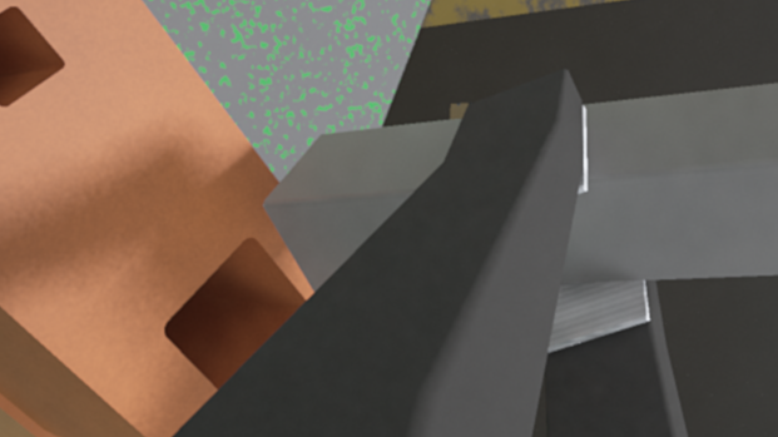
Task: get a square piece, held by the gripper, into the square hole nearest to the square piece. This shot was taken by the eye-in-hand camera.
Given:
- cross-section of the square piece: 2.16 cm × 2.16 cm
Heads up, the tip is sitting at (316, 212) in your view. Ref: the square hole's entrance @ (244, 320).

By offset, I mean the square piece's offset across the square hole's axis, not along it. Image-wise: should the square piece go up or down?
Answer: Down

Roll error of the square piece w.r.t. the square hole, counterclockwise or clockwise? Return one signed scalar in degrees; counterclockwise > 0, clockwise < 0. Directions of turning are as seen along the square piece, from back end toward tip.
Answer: -4

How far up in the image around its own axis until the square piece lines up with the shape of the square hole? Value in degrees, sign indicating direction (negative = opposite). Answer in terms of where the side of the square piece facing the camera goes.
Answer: -4

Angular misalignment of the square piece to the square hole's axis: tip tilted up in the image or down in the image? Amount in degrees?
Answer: down, 7 degrees

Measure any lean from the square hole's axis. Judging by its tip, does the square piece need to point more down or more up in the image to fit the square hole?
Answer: up

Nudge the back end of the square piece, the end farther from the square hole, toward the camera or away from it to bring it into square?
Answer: Toward the camera

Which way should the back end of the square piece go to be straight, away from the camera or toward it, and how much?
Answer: Toward the camera, 13 degrees.

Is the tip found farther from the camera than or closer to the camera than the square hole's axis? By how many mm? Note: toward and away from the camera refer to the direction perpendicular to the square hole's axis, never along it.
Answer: farther, 0.3 mm

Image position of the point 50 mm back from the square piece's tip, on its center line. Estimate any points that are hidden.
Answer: (565, 193)

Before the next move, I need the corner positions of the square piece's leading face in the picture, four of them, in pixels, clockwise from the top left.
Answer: (319, 137), (361, 218), (312, 289), (262, 204)

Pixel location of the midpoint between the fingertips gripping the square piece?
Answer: (563, 184)

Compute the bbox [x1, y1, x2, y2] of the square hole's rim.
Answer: [158, 232, 316, 410]

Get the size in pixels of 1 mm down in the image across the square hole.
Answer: 5.5

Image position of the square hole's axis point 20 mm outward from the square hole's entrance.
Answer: (313, 330)

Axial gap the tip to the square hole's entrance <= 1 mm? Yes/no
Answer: no

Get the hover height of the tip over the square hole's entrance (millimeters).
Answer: 15.1 mm

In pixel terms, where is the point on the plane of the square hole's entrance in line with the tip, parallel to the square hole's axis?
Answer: (265, 210)
